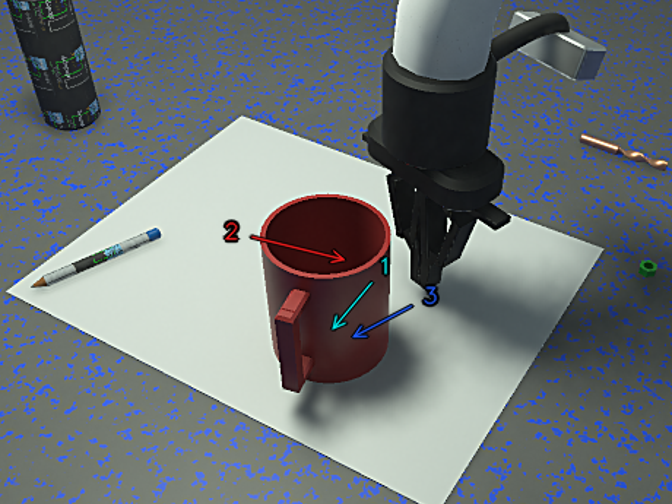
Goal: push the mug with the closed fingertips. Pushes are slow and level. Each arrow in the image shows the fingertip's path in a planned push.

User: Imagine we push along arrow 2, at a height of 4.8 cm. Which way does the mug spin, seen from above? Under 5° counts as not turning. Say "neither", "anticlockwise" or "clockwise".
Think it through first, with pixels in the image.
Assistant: The push goes from (251, 236) to (343, 259).
In the image, it goes mostly right.
The center of mass is at (325, 302).
The push's line passes above the center of mass.
Pushing right, above the center of mass, turns it clockwise.
Answer: clockwise
